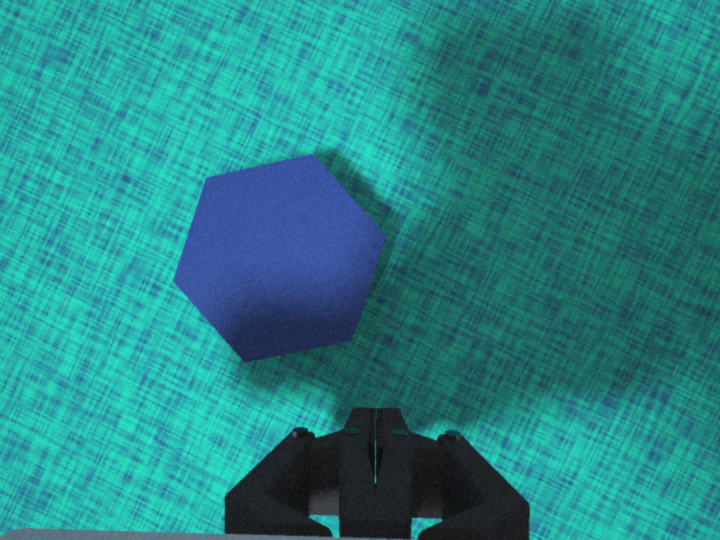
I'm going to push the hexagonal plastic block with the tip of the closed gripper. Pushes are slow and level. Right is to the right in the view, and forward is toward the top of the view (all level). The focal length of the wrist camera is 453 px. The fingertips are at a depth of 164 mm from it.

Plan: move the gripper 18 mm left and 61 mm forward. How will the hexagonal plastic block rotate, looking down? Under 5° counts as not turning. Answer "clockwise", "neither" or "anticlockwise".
anticlockwise

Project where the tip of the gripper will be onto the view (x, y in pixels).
[327, 265]
